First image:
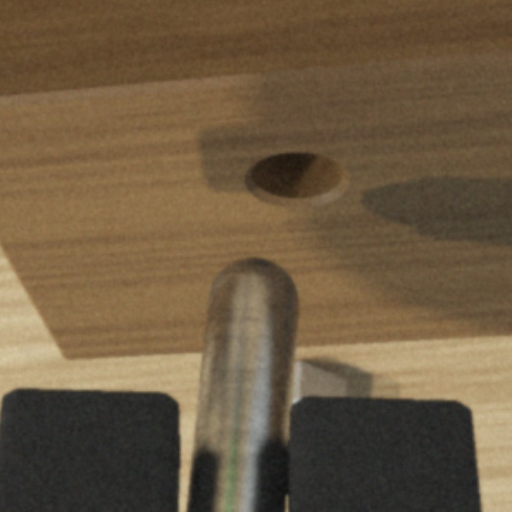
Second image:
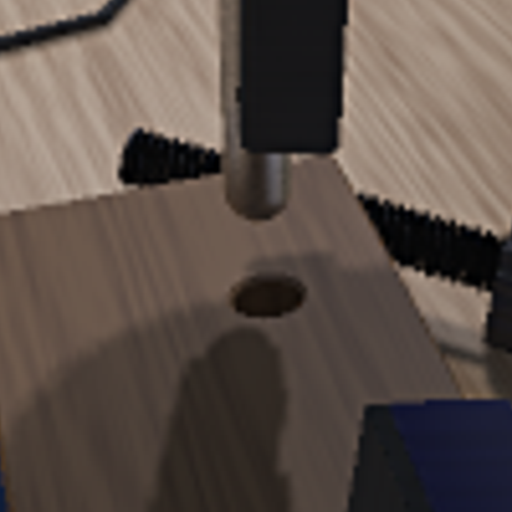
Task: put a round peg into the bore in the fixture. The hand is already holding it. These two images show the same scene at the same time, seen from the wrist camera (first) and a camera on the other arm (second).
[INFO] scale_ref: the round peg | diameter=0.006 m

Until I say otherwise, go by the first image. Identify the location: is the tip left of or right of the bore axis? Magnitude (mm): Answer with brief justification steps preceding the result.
Tip at (256, 264), bore at (296, 180)
Gap along the axis ≈ 6.4 mm
Pushed straight in, it lands at (257, 182)
Its miss has a component of 39.9 px left
Scale that way ≈ 14.63 px/mm
Offset = 39.9 / 14.63 = 2.7 mm
So: Left, 2.7 mm
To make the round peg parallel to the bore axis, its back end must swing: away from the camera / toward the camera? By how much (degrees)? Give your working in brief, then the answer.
If it were straight, the round peg would be seen about 61° from end-on
It's seen about 58° from end-on
Its back end leans 61 - 58 = 3° toward the camera, so its tip points away from the camera
So: Away, 3°
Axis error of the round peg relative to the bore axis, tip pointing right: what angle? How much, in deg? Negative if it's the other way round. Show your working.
Tip at (256, 264)
10 mm back along its center line: (245, 400)
If it were straight, that would be at (256, 405)
The difference has a component of 10.7 px left
At about 16.03 px/mm, that's 10.7 / 16.03 = 0.7 mm
Its back end leans asin(0.7 / 10) = 4° that way, so its tip points right
So: 4
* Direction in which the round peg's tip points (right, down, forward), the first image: [0.12, -0.75, 0.65]
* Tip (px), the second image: (258, 217)
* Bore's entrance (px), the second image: (267, 295)
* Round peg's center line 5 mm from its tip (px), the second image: (257, 165)
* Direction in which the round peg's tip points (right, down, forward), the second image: [0.11, 0.90, 0.43]
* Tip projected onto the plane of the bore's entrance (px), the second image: (263, 279)
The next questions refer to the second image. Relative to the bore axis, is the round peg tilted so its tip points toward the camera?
Yes
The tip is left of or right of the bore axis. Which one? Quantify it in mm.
Left, 0.2 mm
